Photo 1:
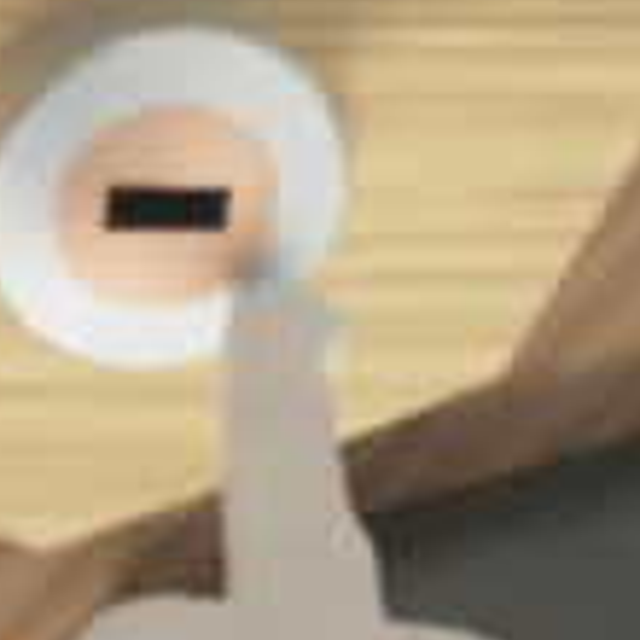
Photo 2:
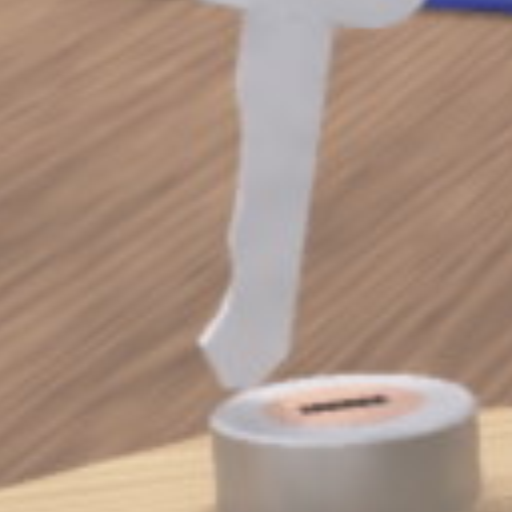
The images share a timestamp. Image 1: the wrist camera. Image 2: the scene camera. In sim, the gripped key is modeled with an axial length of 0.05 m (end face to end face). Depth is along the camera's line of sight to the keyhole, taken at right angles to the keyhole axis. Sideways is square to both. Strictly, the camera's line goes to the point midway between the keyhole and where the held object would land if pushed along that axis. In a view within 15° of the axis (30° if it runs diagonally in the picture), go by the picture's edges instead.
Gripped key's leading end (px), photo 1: (284, 299)
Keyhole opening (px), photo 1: (167, 208)
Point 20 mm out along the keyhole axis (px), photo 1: (273, 396)
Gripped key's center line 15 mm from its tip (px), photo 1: (295, 462)
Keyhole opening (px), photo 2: (343, 405)
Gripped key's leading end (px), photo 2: (237, 387)
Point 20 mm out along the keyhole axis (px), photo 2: (327, 145)
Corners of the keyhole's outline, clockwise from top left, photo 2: (294, 407), (381, 395), (392, 403), (304, 415)
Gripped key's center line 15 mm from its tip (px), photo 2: (263, 195)
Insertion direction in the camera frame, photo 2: [0.06, 0.95, 0.31]
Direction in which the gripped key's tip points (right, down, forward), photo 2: [-0.14, 0.98, 0.14]
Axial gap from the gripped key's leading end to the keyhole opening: 1.2 mm
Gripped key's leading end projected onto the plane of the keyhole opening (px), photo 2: (238, 402)
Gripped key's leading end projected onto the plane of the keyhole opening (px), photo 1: (277, 289)
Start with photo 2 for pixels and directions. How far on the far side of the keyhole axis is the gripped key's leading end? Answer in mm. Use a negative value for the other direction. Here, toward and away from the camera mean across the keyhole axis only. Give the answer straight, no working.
3.2
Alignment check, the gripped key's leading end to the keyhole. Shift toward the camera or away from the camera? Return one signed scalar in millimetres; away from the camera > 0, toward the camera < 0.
-3.2
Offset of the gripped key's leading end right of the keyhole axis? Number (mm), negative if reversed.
-8.2
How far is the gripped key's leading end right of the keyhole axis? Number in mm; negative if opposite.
-8.2
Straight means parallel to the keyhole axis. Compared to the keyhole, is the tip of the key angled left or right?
Left.
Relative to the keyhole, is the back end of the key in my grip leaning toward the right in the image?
Yes
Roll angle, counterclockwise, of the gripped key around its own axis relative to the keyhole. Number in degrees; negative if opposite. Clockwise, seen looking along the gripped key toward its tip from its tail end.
-3
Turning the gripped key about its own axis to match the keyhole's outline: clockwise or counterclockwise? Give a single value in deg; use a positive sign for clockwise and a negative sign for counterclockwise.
-3
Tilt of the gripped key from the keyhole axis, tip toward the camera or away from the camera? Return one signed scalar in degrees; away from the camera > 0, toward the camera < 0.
-9
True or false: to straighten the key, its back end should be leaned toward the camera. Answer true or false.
true
